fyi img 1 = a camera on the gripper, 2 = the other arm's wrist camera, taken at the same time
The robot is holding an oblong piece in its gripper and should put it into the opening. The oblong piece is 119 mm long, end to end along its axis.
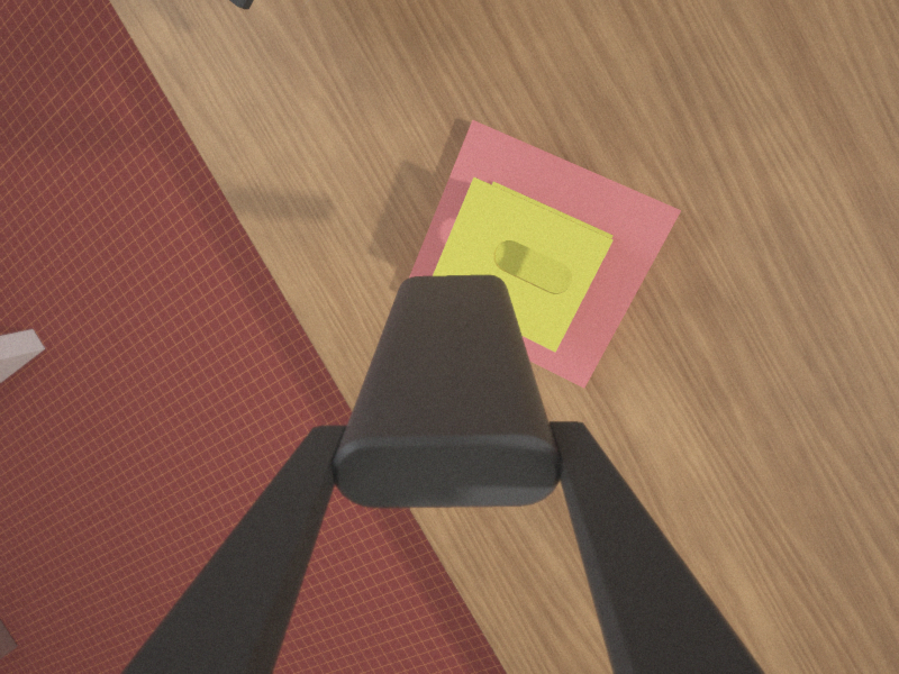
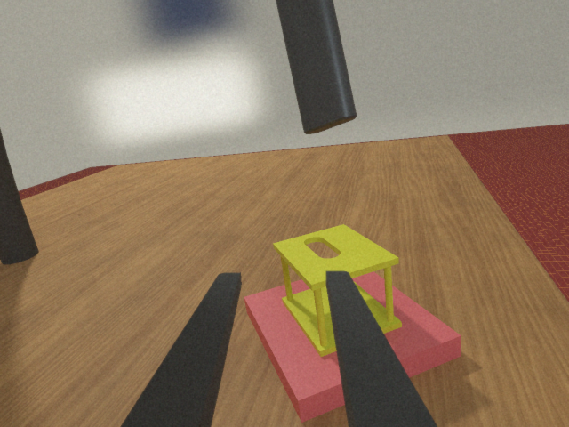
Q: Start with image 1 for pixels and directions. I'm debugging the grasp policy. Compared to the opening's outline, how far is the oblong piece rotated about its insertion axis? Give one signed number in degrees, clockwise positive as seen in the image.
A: -24°
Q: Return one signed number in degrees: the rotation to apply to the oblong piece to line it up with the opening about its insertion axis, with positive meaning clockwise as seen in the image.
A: 24
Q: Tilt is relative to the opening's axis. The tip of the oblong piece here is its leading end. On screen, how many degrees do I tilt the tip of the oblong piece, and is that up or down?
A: 7°, down
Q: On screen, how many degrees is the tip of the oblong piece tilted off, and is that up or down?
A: 7°, up
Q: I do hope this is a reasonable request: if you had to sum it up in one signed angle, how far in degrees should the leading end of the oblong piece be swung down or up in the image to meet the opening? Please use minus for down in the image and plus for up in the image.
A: -7°
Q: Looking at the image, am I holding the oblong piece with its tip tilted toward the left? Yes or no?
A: Yes
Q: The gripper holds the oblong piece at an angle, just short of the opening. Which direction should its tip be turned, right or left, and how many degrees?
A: Right, 15 degrees
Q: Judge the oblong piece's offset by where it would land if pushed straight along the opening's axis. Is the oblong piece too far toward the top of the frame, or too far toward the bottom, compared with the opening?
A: Too far toward the bottom
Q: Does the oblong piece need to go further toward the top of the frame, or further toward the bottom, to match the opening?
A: Further toward the top
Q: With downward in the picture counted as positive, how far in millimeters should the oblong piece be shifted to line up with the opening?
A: -1.9 mm
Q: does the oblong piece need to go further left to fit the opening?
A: no
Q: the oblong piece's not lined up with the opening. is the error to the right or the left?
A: to the left
